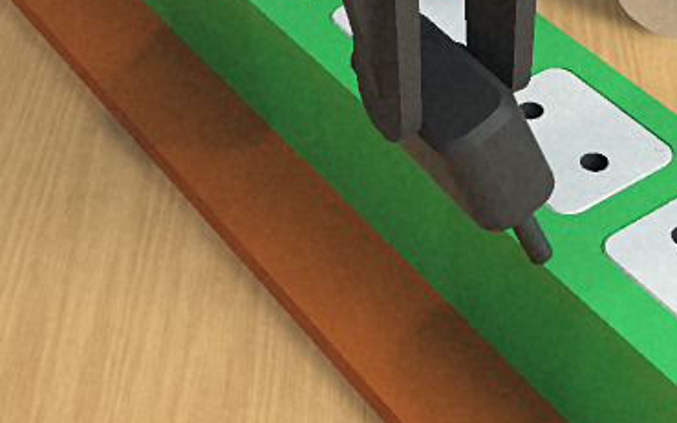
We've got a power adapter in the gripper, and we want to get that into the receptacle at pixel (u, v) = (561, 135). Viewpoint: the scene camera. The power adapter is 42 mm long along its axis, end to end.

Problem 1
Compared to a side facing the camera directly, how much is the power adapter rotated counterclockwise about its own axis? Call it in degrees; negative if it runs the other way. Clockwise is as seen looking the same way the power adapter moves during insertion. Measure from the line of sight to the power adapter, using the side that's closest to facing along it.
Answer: 12.4
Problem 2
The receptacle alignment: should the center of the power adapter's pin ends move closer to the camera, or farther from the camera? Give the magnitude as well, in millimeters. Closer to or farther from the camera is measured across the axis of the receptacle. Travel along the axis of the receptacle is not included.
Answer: 26 mm farther
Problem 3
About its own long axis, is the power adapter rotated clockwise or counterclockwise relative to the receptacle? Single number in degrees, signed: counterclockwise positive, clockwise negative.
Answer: -4.1
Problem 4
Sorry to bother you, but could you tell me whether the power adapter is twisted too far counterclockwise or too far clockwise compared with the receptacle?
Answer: Clockwise
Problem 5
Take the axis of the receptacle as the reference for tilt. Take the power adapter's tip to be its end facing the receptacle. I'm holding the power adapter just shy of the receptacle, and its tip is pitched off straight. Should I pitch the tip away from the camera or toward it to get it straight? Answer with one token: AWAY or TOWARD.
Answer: TOWARD
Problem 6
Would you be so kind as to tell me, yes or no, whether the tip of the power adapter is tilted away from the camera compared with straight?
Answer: Yes
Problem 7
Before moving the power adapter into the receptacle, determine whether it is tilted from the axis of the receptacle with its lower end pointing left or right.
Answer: right
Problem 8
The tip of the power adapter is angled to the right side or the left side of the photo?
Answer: It is angled to the right side.
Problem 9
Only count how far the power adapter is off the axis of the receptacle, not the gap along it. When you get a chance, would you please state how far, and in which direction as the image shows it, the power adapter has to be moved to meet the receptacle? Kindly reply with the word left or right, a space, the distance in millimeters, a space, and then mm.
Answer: right 9 mm
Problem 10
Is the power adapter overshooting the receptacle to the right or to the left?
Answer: left
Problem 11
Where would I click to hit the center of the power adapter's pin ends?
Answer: (511, 225)
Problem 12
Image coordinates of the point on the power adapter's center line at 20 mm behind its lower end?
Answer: (473, 158)
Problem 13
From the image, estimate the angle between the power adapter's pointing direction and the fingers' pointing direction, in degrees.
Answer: 21.5
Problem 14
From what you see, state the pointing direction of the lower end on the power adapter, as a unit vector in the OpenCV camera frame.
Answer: [0.35, 0.57, 0.75]
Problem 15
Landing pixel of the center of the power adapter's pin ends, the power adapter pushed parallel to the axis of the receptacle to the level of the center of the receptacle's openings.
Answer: (511, 230)
